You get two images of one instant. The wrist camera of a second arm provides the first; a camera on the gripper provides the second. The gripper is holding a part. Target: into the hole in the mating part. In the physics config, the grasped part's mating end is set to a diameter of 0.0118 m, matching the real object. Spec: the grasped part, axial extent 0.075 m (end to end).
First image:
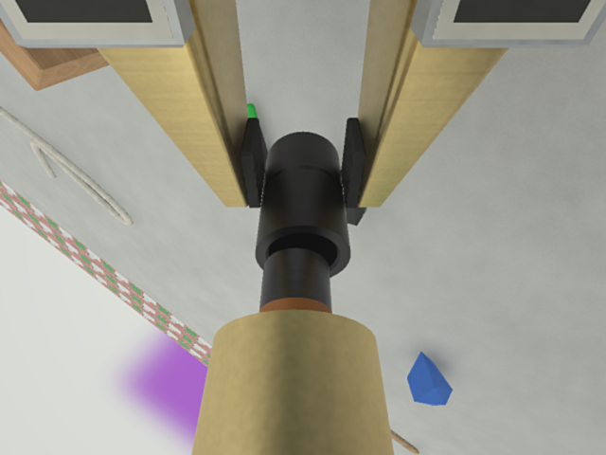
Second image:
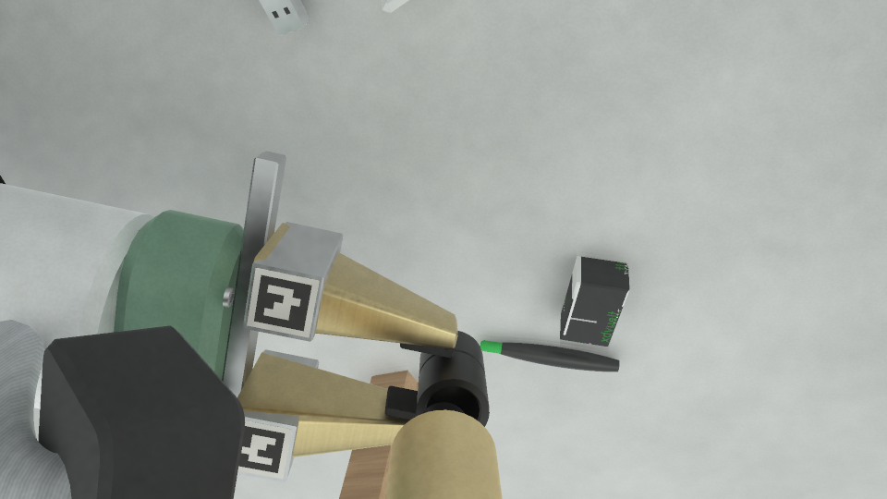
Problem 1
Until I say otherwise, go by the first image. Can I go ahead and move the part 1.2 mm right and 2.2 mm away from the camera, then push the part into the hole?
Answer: Yes. It's already straight, so go ahead.
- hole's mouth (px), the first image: (302, 257)
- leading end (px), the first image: (296, 267)
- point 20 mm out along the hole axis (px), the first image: (302, 363)
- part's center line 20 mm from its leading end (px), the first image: (294, 386)
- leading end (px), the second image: (443, 422)
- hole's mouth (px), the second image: (452, 411)
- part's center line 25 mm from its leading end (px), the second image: (443, 485)
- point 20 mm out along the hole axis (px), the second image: (454, 458)
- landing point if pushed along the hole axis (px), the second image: (443, 414)
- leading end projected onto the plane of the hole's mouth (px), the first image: (296, 250)
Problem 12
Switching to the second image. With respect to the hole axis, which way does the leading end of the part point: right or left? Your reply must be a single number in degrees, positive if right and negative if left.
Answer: 0
